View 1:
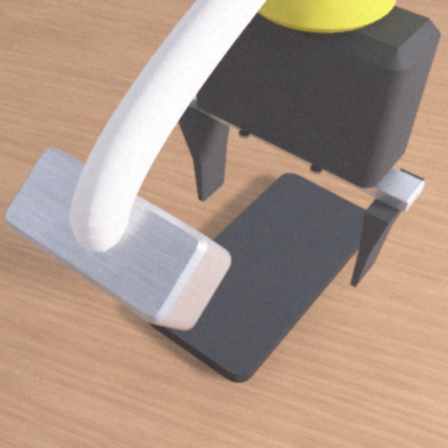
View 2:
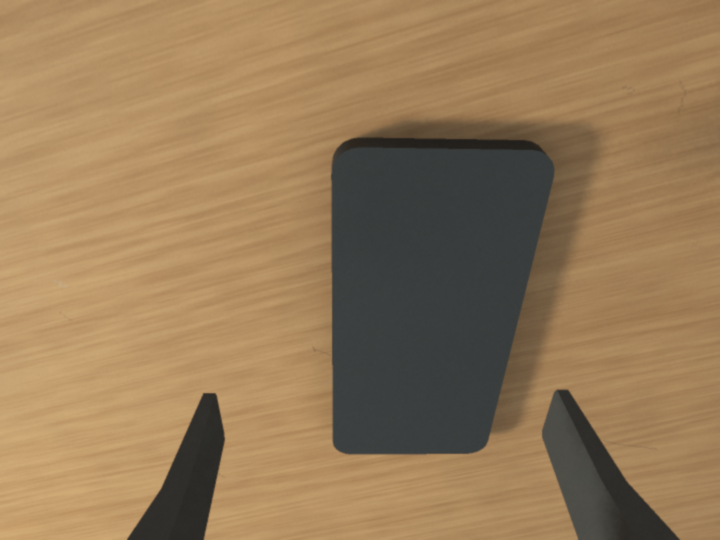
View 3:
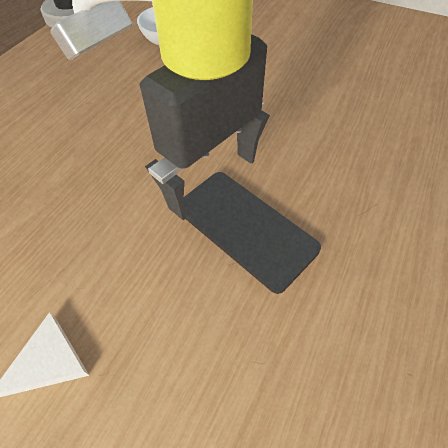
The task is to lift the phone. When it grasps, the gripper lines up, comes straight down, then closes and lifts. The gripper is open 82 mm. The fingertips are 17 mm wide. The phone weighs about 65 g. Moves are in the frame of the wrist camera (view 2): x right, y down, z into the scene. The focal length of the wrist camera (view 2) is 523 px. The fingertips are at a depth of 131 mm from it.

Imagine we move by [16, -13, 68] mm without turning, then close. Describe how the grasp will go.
It's held firmly, and lifts cleanly.

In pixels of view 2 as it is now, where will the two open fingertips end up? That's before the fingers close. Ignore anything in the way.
[312, 330] and [527, 329]

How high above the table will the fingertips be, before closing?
4 mm

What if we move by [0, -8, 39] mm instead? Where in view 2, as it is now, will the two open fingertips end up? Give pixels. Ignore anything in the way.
[252, 355] and [505, 353]

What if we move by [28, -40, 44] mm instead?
[341, 259] and [585, 258]

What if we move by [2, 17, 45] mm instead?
[262, 427] and [505, 424]

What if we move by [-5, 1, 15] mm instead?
[219, 401] and [512, 398]

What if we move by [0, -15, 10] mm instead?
[232, 349] and [535, 346]

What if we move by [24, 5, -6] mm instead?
[313, 441] and [655, 437]
